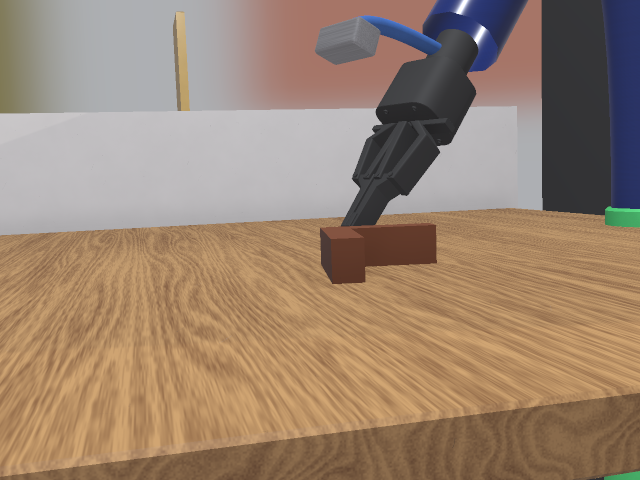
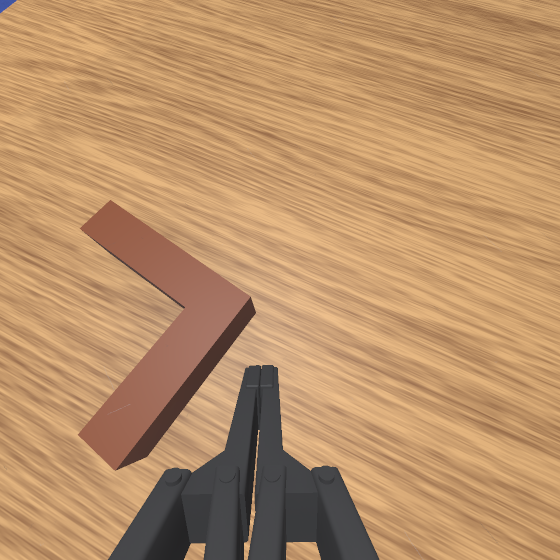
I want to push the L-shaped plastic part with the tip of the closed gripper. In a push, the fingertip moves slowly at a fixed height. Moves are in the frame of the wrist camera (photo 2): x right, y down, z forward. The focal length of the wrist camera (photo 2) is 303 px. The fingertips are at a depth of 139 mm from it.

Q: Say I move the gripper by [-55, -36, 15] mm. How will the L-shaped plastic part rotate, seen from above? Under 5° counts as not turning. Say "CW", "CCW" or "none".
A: none

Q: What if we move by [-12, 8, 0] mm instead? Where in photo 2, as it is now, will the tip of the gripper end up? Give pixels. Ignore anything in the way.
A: [236, 402]

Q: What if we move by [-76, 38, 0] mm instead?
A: [97, 469]

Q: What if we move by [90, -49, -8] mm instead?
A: [470, 280]

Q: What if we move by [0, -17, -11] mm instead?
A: [260, 354]
